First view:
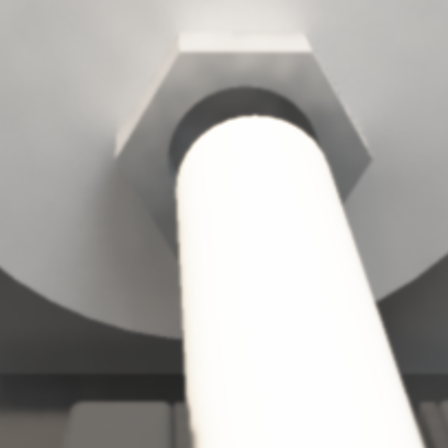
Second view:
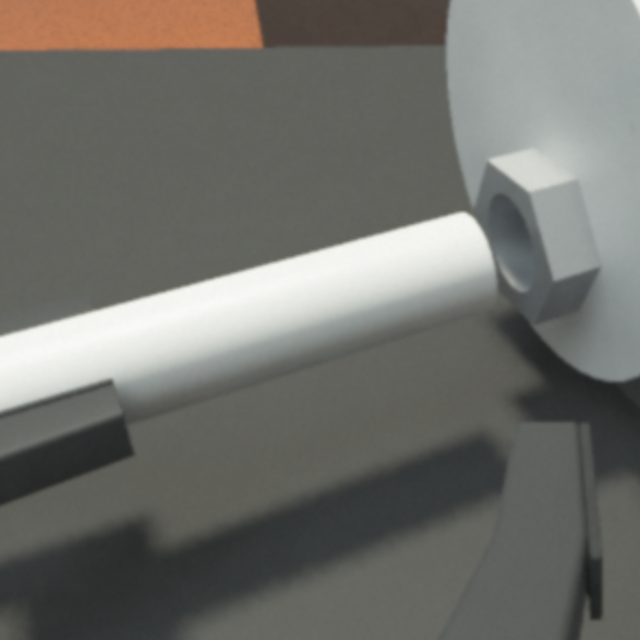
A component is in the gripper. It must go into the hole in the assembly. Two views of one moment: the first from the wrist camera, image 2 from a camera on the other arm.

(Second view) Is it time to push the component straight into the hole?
Not yet. Move the component 1.7 mm up in the image. Then guide it straight in.
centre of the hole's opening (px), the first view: [243, 159]
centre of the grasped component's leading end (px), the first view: [254, 190]
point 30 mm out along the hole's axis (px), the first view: [258, 238]
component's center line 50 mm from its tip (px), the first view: [285, 354]
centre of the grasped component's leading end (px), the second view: [474, 262]
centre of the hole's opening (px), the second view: [510, 243]
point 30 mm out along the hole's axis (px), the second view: [373, 282]
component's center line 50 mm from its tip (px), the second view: [225, 335]
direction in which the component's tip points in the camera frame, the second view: [0.88, -0.26, 0.40]
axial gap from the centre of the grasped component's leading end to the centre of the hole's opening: 9.0 mm
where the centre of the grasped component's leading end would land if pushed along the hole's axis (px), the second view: [513, 250]
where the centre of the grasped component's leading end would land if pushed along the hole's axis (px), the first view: [249, 169]

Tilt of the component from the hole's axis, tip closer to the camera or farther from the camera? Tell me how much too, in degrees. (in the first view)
0°

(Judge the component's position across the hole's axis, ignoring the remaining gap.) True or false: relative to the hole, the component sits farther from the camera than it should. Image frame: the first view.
True

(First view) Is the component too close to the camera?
No.
